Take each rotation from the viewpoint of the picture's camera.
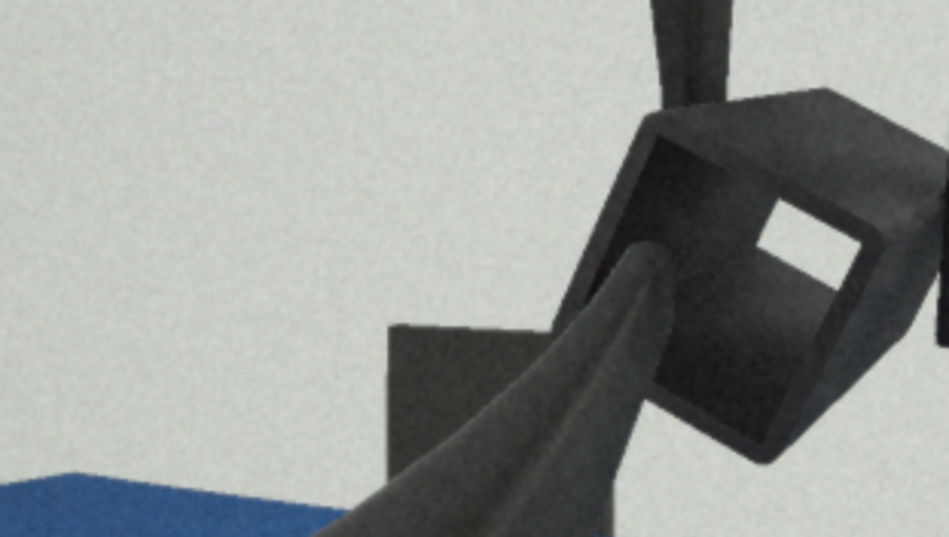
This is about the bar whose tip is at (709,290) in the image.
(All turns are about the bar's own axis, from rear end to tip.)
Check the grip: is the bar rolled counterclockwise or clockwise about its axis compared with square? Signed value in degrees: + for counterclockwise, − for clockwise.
-22

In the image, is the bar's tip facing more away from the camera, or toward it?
Toward

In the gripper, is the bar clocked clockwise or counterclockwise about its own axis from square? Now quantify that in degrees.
Clockwise, 22°
